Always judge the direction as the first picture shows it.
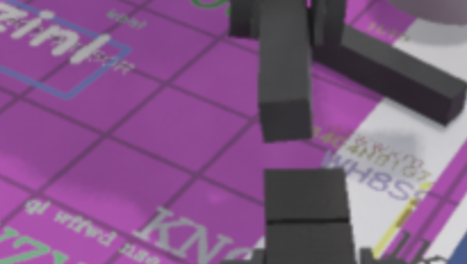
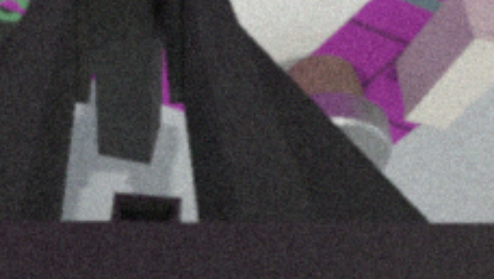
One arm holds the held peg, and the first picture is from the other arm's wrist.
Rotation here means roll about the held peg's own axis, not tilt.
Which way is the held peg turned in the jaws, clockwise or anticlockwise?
anticlockwise
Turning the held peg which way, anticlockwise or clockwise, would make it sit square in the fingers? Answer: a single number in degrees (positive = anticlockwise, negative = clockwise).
-13.0
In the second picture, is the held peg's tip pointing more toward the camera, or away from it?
away
